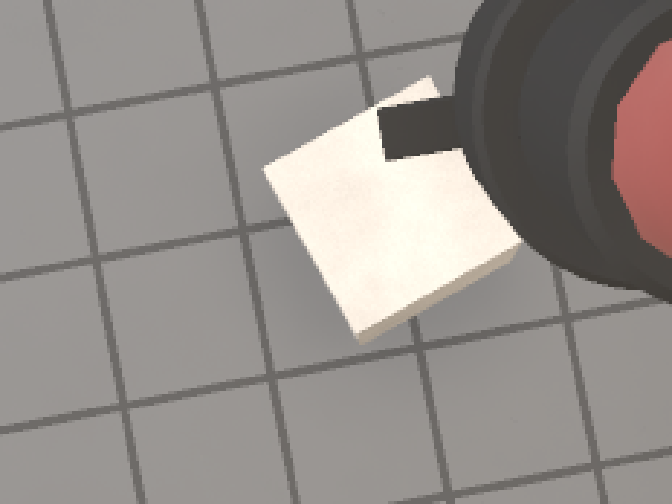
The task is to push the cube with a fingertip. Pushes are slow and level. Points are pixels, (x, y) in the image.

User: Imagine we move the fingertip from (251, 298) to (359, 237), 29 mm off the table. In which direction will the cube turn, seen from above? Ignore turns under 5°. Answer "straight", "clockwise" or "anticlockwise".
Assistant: straight
